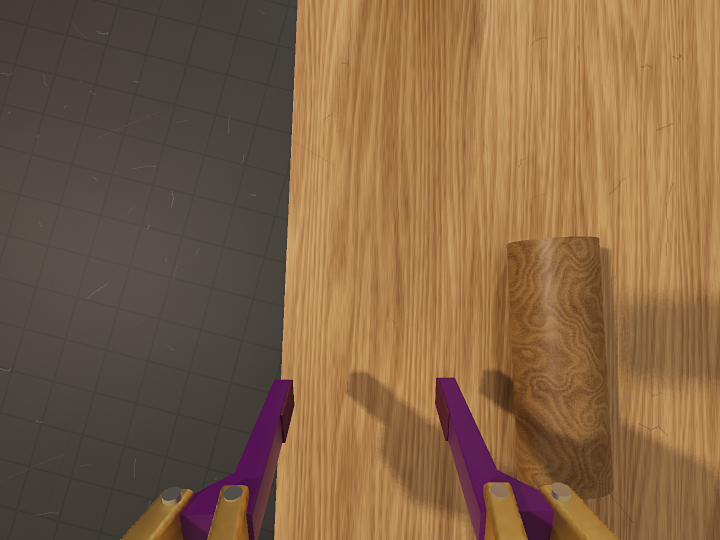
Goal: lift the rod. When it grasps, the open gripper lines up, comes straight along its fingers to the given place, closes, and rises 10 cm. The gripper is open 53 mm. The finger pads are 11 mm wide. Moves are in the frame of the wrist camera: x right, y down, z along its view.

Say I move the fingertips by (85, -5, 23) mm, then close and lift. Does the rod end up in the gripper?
Yes.

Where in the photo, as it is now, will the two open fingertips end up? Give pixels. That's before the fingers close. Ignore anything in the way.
(502, 365) and (626, 364)

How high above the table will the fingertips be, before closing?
18 mm

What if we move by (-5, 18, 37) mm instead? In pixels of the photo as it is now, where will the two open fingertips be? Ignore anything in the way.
(295, 409) and (411, 407)

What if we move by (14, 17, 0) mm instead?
(331, 439) and (473, 437)

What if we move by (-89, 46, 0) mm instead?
(55, 514) and (196, 513)

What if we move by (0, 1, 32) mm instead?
(303, 374) and (422, 373)

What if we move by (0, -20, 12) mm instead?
(298, 335) and (430, 333)

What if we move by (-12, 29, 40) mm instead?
(280, 431) and (394, 430)

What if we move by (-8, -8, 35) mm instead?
(287, 354) and (404, 352)

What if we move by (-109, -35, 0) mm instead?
(1, 297) and (142, 295)
